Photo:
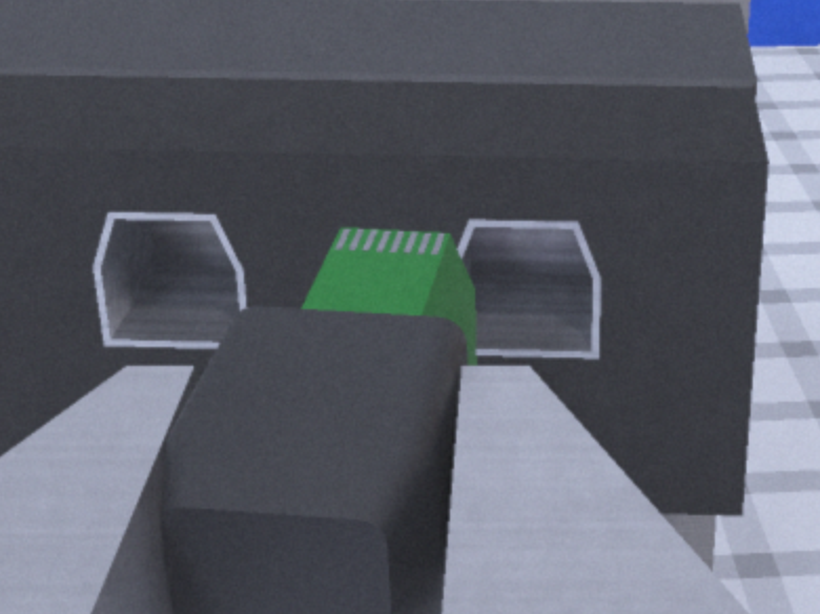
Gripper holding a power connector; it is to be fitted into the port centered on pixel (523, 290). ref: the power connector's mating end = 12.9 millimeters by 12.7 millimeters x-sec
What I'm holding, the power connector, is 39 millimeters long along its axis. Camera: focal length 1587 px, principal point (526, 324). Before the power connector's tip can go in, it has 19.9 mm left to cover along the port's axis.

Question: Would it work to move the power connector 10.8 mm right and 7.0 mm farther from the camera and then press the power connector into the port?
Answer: No. Tilt the power connector's back end 3.0° right and 3.7° closer to the camera, pivoting on its leading end. Then make that move, and slide it straight in.
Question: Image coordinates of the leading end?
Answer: (399, 297)
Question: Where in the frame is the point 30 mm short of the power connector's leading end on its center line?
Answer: (314, 517)
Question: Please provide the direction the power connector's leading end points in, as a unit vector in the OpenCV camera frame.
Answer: [0.12, -0.51, 0.85]
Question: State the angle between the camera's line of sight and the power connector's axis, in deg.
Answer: 31.7°
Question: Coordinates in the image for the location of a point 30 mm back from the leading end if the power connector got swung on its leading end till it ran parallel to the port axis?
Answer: (342, 499)
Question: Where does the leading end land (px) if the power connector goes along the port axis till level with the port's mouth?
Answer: (426, 202)
